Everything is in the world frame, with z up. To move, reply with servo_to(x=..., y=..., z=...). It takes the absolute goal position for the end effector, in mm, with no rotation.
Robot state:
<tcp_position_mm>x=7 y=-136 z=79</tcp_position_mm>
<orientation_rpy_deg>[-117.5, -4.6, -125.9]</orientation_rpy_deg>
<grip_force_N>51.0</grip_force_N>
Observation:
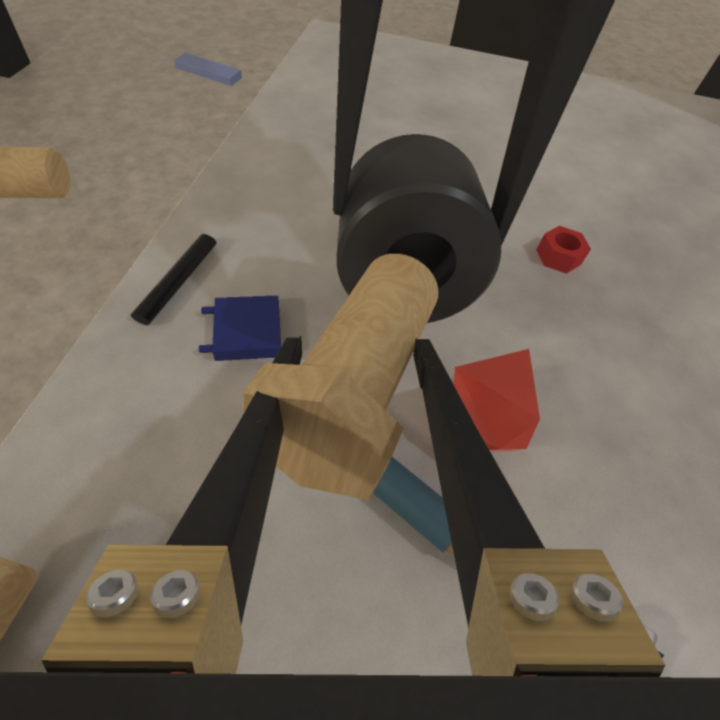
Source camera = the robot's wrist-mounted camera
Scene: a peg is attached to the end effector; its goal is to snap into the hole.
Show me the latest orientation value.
[-117.5, -4.6, -125.9]

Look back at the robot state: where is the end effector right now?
x=7 y=-136 z=79
